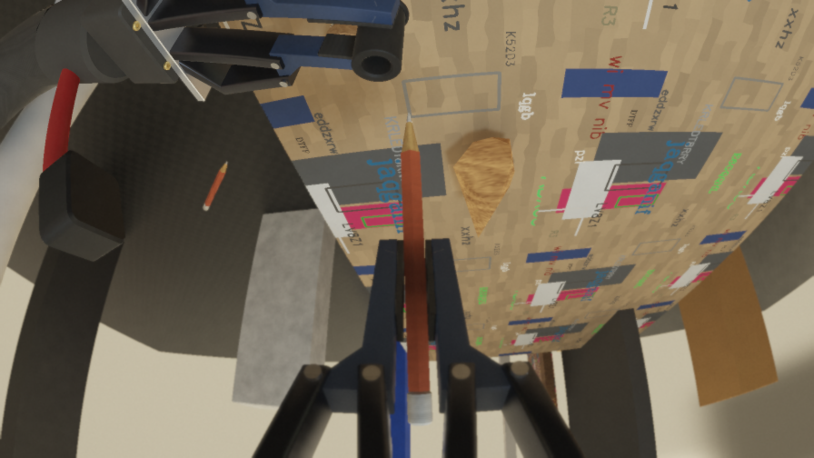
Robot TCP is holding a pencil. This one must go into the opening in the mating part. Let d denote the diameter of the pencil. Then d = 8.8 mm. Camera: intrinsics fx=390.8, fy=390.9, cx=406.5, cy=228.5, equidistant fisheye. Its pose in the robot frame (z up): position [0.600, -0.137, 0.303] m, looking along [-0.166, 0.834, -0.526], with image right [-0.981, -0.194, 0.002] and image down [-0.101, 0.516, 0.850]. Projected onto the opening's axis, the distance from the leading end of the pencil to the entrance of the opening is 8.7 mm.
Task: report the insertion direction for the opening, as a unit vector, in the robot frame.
[0.00, -0.26, -0.96]
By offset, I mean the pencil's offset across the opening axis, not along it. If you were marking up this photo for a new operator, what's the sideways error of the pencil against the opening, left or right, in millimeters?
Right, 14.9 mm
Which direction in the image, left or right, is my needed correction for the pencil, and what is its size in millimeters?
Left, 14.9 mm
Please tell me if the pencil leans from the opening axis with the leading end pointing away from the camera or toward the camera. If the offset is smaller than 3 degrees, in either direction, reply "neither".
neither
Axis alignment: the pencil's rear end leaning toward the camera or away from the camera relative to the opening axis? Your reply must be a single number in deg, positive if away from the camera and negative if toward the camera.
-0.9
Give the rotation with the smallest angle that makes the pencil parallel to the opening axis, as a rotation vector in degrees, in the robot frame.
[-1, 4, -1]
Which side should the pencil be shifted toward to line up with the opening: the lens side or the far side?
the lens side
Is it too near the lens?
No
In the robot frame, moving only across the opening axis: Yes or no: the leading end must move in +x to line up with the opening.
Yes
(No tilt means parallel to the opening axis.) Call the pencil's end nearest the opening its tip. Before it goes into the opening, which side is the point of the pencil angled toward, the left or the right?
It's angled toward the left.
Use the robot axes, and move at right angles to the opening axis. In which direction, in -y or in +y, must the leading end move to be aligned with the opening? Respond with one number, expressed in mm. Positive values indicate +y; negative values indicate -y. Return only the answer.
-16.7
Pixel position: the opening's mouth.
(376, 67)
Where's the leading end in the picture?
(408, 113)
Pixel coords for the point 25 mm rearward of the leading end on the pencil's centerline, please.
(410, 165)
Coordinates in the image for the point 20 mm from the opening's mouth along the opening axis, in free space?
(371, 107)
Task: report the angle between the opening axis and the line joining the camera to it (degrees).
49.9 degrees
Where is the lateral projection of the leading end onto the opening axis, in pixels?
(374, 84)
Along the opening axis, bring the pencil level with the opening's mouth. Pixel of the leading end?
(409, 97)
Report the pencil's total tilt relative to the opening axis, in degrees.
4.7 degrees
